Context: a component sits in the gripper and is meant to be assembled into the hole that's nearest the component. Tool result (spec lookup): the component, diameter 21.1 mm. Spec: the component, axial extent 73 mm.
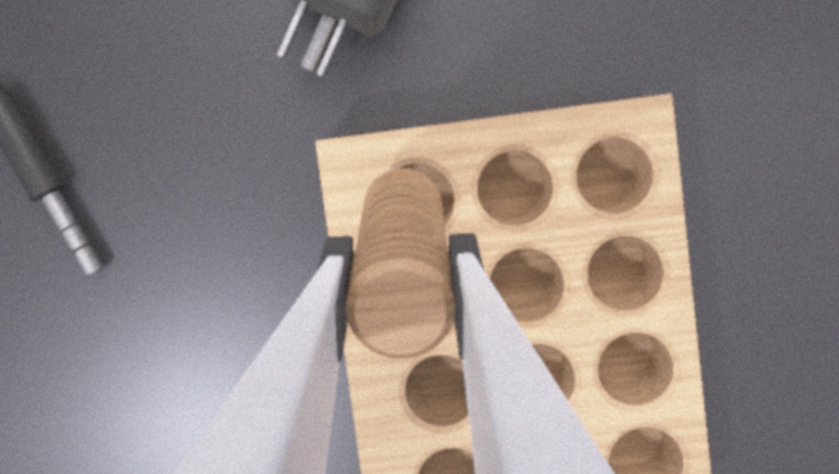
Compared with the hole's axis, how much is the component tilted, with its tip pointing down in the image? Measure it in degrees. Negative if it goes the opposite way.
-12

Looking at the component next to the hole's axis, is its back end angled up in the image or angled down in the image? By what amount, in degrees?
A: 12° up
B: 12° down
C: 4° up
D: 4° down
B

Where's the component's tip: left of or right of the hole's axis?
left

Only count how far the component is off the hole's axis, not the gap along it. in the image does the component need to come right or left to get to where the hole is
right

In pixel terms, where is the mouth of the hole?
(416, 201)

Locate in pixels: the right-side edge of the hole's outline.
(454, 201)

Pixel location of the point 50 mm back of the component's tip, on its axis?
(401, 270)

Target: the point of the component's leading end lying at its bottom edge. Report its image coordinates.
(402, 235)

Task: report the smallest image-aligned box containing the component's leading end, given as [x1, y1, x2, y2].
[370, 173, 434, 235]

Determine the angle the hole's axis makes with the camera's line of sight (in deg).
4°

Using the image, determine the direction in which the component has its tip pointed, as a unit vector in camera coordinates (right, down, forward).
[0.02, -0.30, 0.95]

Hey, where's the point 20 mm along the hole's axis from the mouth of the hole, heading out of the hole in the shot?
(415, 206)

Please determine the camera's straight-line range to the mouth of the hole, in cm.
25.1 cm

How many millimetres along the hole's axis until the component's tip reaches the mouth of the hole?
Can't tell exactly when looking along the axis: roughly 6 to 32 mm. A side view would help.

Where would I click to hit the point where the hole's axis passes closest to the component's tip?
(415, 205)

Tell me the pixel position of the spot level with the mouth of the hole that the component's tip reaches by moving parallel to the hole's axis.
(404, 200)
